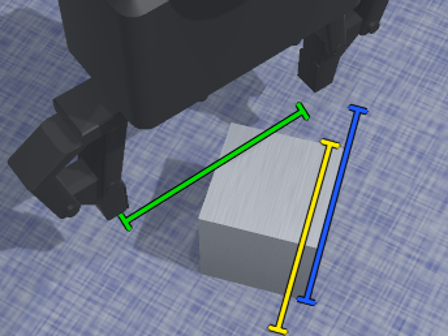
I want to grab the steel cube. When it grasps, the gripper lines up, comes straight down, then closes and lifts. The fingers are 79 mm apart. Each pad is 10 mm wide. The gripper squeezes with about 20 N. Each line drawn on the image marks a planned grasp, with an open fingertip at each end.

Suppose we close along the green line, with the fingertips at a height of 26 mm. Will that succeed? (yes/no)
no
